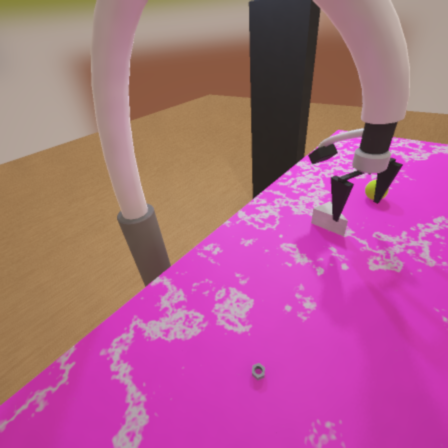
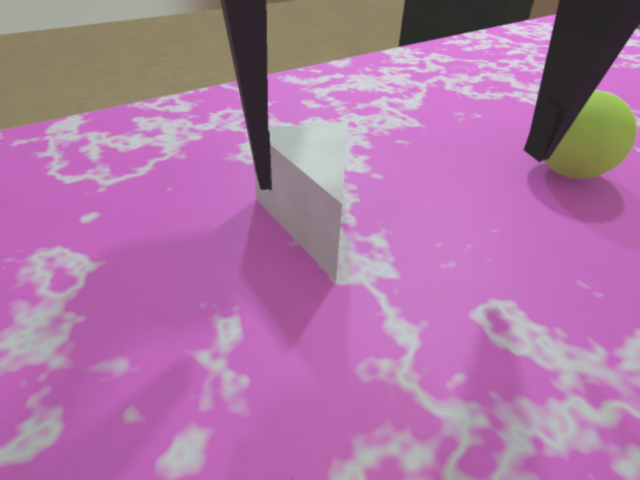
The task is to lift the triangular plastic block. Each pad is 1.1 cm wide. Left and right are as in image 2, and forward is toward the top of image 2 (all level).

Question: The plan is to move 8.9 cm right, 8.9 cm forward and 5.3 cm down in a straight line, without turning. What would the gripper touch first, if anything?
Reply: The triangular plastic block
